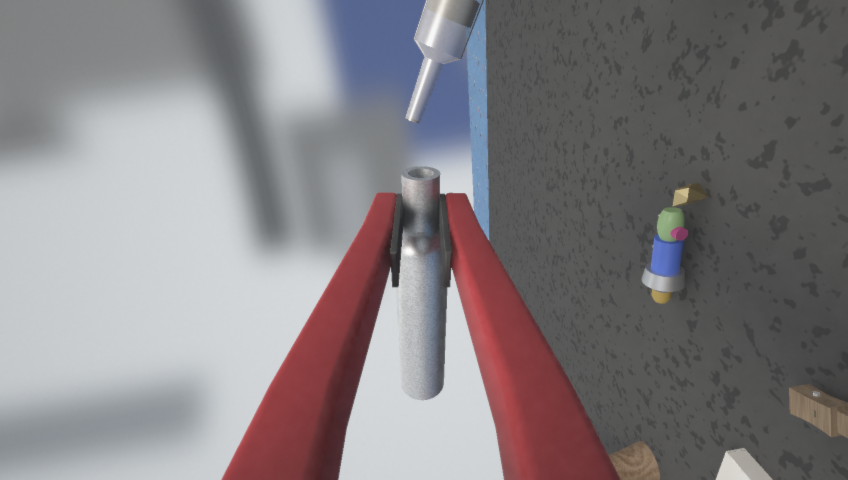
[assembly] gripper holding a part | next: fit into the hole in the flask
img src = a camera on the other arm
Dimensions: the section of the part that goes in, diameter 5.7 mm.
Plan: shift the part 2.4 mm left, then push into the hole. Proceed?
Not yet. That move goes the wrong way. Tilt the part's tail end 21 deg left and 2 deg to the near side, pivoting on its tip. Shift the part 2.4 mm right. Then push it straight in.
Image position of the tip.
(412, 120)
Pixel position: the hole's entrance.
(420, 173)
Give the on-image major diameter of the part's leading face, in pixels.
15 px
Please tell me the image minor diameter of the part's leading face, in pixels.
3 px
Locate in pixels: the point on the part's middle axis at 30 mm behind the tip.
(450, 14)
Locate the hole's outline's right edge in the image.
(433, 173)
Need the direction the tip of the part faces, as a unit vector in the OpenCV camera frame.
[-0.35, 0.82, 0.44]
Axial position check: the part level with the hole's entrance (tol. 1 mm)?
no
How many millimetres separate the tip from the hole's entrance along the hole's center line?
17.4 mm
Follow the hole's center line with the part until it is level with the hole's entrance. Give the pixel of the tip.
(413, 173)
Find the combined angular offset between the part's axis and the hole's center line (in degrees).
21 deg
